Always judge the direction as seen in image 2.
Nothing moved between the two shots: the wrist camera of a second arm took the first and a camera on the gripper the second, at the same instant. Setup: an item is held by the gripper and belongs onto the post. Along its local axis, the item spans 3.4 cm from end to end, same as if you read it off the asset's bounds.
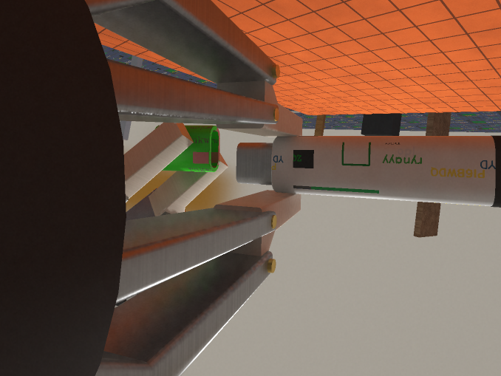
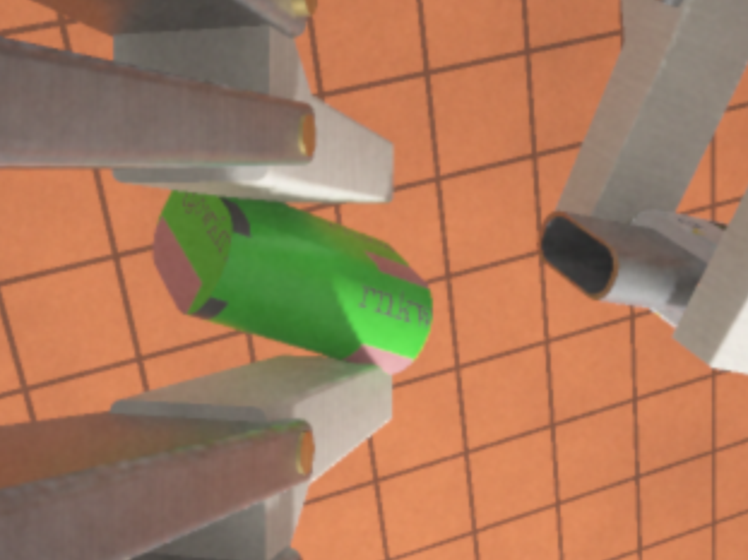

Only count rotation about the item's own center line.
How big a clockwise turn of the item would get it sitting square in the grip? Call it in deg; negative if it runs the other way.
-27
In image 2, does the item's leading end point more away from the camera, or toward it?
Away
